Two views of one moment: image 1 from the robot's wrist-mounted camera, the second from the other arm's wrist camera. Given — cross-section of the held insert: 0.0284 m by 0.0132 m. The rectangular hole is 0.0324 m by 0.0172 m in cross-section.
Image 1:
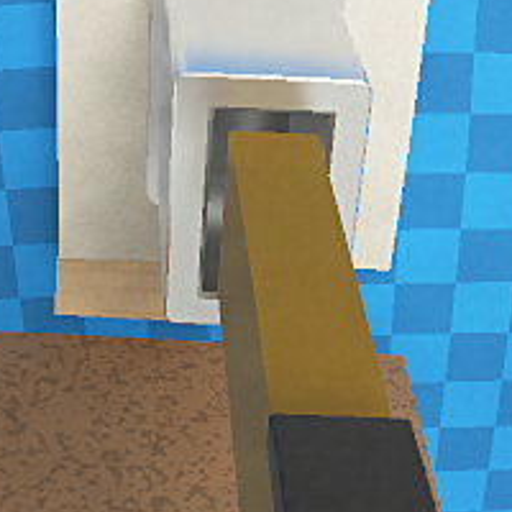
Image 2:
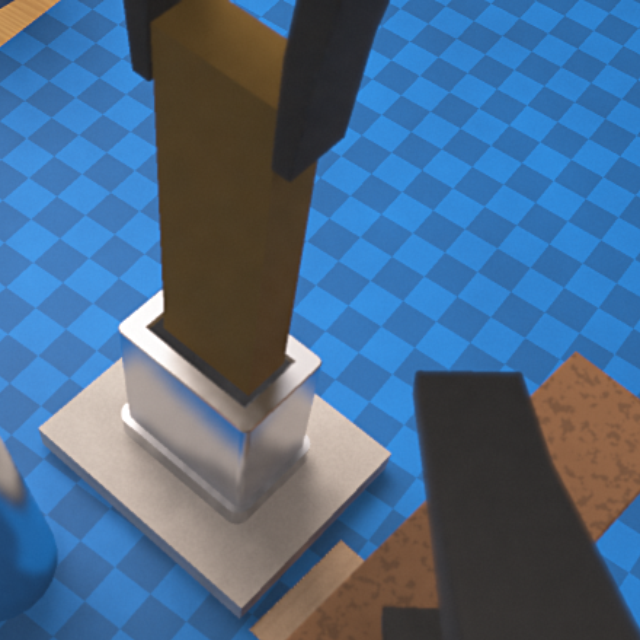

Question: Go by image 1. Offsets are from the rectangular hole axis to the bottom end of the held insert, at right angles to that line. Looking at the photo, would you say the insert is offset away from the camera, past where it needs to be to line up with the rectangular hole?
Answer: Yes
